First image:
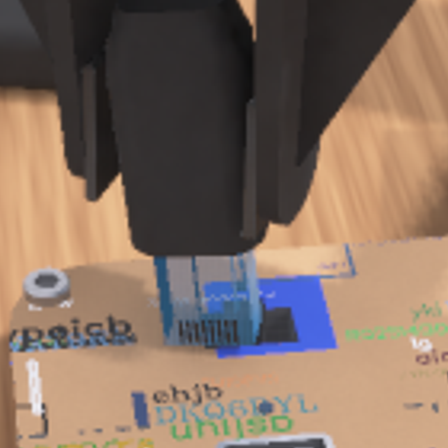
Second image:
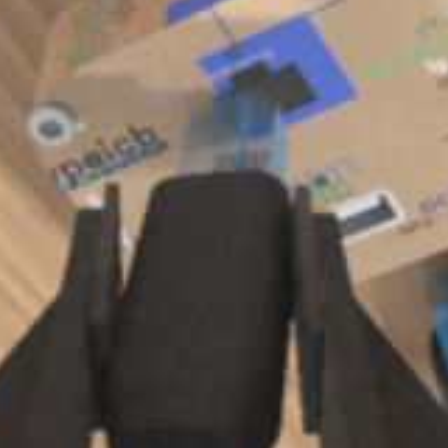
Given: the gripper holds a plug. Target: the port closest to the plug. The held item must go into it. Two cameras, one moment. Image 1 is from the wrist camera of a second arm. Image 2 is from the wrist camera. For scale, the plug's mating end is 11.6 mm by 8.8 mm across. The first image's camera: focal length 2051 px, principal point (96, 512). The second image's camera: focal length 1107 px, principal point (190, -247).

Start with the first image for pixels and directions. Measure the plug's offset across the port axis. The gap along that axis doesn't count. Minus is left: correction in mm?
4.5 mm

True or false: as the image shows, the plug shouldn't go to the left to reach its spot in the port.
True

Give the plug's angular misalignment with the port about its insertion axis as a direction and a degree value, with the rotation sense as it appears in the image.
clockwise 15 deg

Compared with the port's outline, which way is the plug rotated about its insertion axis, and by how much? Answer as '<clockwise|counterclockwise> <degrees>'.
clockwise 15

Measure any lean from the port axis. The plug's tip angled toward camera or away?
toward

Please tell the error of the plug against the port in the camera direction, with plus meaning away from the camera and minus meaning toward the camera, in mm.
-2.6 mm

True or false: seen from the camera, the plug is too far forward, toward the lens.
True

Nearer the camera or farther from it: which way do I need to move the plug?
Farther from it.

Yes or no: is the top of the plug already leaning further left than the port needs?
yes

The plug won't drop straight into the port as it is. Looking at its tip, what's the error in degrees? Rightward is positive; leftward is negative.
+7°
